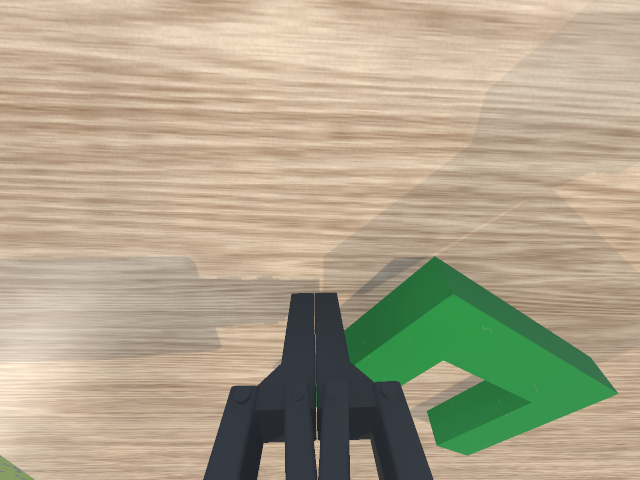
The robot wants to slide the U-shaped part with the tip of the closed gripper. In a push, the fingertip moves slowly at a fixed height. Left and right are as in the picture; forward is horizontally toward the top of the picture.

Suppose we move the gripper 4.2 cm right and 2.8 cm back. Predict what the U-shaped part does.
It slides along with almost no turn.
